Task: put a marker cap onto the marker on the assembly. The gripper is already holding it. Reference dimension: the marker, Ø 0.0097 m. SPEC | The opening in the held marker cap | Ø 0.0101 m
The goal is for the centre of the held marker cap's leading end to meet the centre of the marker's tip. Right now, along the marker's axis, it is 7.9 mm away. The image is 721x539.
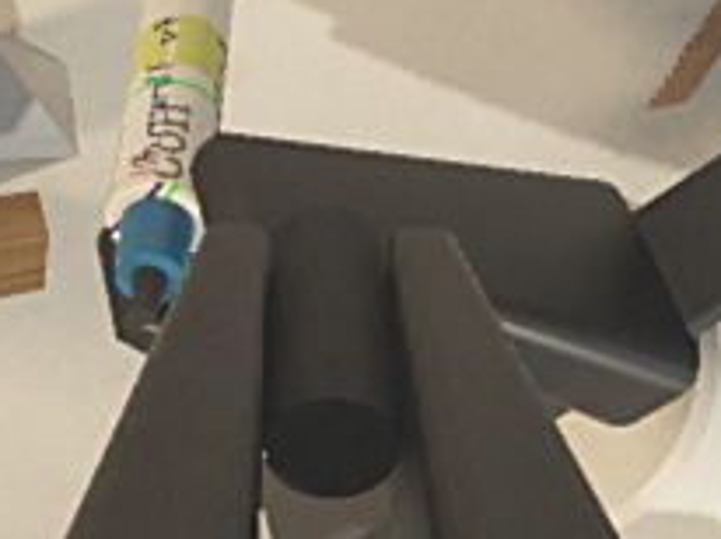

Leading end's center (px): (324, 250)
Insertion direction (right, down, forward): [0.05, -0.64, 0.77]
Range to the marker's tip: 16.9 cm
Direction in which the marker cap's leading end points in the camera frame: [0.02, -0.52, 0.86]
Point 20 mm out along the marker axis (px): (124, 454)
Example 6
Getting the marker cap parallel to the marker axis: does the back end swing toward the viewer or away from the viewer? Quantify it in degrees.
Away, 8°
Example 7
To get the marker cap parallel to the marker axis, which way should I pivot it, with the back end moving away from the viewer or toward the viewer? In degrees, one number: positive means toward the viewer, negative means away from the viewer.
-8
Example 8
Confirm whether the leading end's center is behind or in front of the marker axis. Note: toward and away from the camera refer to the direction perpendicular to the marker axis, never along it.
In front
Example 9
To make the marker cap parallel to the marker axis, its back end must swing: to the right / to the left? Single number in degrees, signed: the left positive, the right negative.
1
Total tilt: 9°
